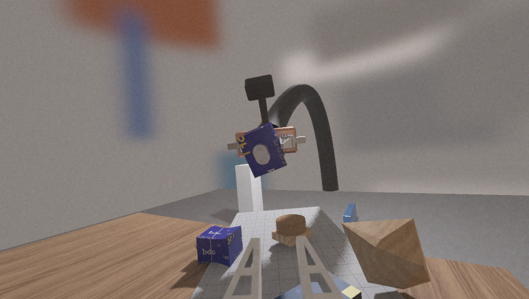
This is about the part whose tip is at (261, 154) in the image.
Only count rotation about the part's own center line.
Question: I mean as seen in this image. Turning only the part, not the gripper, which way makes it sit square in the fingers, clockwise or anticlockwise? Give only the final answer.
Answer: Clockwise
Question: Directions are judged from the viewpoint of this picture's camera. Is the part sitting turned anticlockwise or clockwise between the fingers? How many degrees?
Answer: Anticlockwise, 18°
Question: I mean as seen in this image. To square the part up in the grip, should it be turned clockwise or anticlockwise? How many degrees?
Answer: Clockwise, 18°
